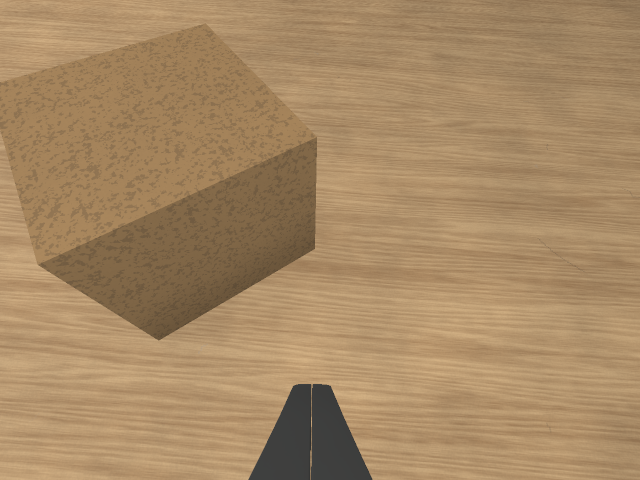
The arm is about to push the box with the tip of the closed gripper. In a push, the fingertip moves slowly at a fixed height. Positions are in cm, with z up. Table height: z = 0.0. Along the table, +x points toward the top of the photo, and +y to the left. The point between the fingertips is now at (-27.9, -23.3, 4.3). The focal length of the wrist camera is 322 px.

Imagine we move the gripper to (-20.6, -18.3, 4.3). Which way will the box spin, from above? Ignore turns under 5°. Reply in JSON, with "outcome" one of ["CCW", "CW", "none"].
{"outcome": "none"}
